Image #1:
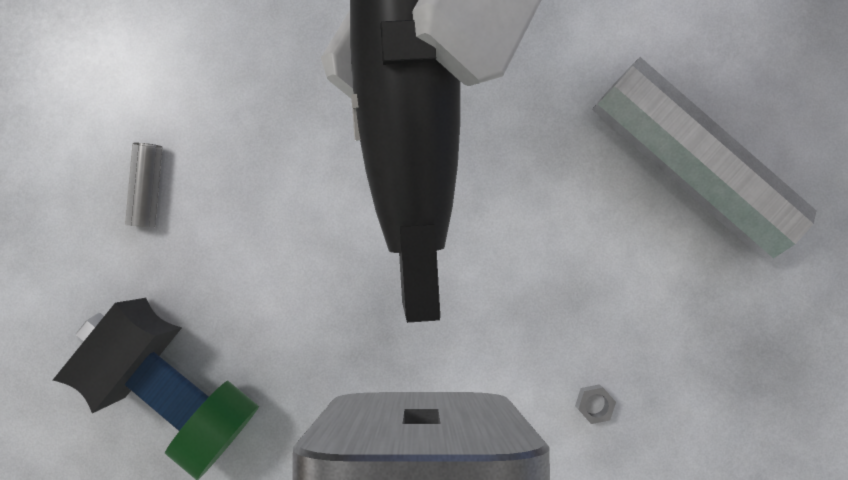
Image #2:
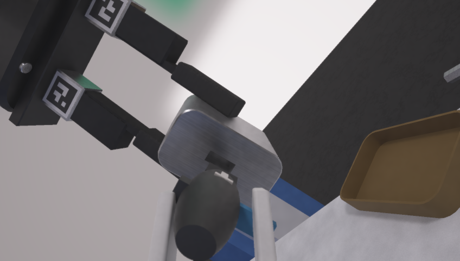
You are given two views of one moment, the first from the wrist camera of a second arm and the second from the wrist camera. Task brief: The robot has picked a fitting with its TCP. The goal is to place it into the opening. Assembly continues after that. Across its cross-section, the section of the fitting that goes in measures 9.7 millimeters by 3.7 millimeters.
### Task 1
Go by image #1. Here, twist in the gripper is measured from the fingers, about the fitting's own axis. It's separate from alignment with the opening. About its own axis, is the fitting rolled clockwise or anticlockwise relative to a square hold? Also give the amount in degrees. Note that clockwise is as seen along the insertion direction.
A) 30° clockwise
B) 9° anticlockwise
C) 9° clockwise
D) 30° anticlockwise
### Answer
A

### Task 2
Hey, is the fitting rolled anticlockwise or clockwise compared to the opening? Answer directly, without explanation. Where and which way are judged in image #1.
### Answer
Anticlockwise

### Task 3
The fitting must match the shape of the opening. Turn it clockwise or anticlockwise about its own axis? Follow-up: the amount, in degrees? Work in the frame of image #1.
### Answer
Clockwise, 3°

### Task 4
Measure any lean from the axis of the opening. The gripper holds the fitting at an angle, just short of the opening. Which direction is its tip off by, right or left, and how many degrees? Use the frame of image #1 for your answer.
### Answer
Right, 3 degrees

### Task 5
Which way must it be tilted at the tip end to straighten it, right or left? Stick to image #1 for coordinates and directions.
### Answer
left

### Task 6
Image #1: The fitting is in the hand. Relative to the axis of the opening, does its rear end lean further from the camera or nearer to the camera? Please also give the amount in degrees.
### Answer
Nearer, 10°
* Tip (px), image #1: x=420, y=313
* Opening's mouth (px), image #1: x=421, y=416
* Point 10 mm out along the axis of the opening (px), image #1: x=421, y=326
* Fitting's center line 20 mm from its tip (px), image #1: x=409, y=135
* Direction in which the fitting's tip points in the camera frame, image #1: [0.06, 0.99, 0.08]
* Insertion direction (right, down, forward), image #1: [0.00, 1.00, -0.09]
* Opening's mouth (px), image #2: x=220, y=162
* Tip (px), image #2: x=221, y=174
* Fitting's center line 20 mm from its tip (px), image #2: x=214, y=193
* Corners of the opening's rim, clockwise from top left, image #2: x=210, y=150, x=235, y=164, x=229, y=174, x=204, y=160
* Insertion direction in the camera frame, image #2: [-0.05, -0.25, 0.97]
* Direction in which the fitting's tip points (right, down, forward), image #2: [0.06, -0.11, 0.99]
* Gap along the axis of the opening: 11.4 mm
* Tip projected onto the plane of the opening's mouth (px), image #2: x=220, y=162
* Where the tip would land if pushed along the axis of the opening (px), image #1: x=420, y=416

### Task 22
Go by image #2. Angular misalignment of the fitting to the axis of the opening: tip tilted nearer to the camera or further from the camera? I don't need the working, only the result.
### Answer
Further

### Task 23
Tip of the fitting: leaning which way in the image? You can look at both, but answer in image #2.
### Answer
Right

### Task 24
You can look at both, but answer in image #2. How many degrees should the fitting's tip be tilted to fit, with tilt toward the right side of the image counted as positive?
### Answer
-6°
